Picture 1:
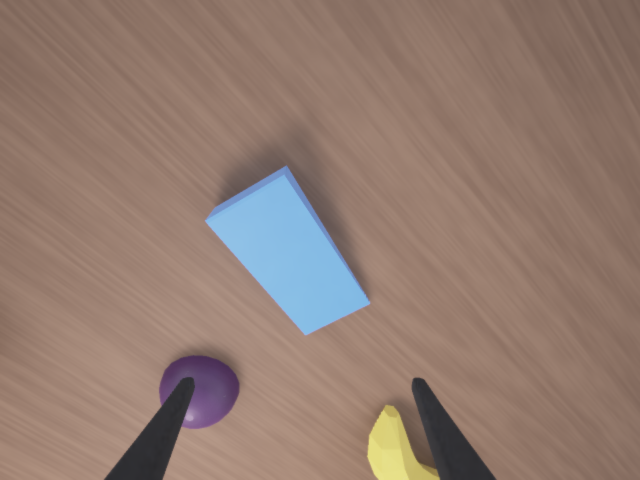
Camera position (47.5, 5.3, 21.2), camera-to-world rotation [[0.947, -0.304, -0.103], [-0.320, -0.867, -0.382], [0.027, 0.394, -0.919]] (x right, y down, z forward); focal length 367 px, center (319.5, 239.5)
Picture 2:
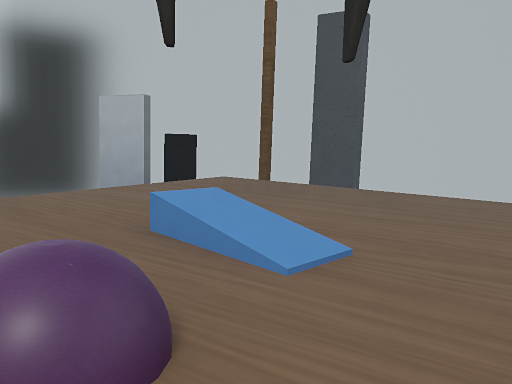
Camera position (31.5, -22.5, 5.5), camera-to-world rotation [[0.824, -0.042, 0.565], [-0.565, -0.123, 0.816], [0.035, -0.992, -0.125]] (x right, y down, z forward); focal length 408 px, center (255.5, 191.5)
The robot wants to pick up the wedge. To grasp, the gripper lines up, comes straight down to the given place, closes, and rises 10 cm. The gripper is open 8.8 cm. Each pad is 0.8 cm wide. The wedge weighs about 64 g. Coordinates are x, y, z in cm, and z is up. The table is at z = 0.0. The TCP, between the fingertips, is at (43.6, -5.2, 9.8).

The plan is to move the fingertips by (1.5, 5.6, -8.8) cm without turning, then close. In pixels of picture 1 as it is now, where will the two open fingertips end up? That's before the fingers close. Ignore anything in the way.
(219, 185) and (375, 188)

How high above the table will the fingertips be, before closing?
1.1 cm

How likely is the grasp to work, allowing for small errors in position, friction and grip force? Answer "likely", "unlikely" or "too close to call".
unlikely

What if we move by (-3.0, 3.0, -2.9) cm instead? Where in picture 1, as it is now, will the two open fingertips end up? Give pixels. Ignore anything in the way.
(121, 303) and (317, 305)

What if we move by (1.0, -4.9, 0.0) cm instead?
(263, 456) and (456, 455)

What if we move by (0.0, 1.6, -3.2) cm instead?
(198, 306) and (386, 308)

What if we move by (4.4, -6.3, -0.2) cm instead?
(345, 454) and (533, 453)

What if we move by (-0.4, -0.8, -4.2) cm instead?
(217, 334) and (387, 335)

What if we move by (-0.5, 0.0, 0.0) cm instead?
(182, 386) and (399, 386)

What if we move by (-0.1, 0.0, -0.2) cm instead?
(194, 380) and (409, 380)
